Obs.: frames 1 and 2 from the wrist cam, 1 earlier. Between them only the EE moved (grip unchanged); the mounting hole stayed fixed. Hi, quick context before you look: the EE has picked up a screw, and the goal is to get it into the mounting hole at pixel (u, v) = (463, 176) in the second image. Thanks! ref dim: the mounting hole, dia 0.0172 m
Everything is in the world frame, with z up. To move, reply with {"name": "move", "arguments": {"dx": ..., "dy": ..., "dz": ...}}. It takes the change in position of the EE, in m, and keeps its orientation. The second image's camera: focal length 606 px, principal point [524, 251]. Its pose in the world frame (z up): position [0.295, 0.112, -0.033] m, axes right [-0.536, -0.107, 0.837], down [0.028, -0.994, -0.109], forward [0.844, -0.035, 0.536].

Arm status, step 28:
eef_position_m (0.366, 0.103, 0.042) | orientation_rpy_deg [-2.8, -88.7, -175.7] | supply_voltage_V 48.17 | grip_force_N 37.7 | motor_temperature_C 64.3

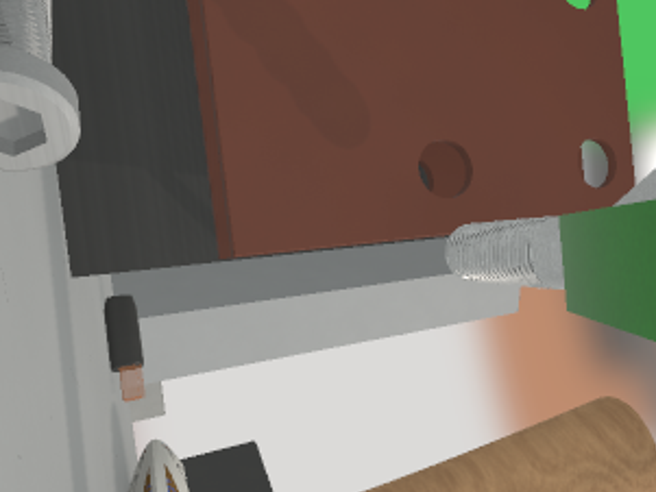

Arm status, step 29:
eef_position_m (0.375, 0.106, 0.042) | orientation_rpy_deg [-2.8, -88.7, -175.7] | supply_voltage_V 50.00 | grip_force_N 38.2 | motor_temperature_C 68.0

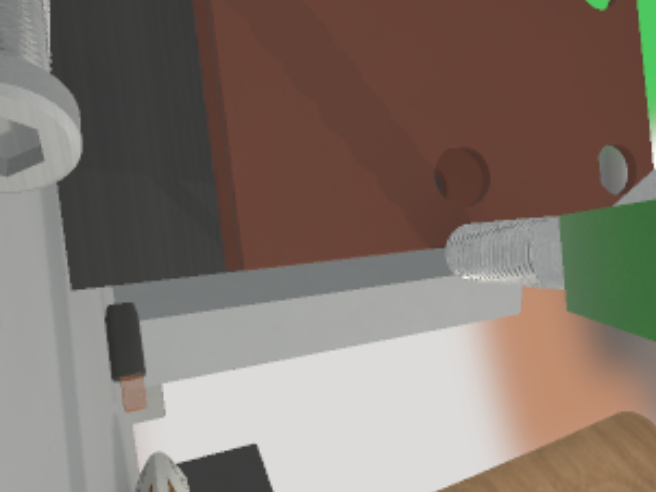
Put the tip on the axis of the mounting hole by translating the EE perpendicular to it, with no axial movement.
{"name": "move", "arguments": {"dx": 0.000, "dy": 0.021, "dz": 0.001}}
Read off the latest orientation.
[-2.8, -88.7, -175.7]
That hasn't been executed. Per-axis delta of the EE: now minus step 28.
(0.009, 0.003, 0.000)
